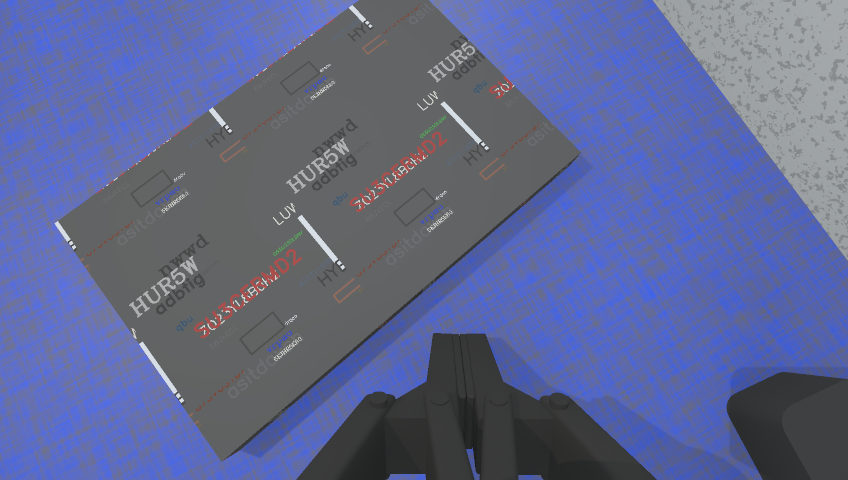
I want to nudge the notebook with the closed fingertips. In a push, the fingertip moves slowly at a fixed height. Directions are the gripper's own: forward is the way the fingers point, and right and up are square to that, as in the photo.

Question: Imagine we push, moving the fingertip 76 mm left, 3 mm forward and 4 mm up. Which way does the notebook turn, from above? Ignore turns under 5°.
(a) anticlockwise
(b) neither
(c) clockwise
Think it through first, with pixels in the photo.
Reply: The push goes from (458, 357) to (228, 340).
In the photo, it goes mostly left.
The center of mass is at (325, 193).
The push's line passes below the center of mass.
Pushing left, below the center of mass, turns it clockwise.
Answer: c

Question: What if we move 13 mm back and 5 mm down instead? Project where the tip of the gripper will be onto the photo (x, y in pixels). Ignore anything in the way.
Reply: (460, 394)
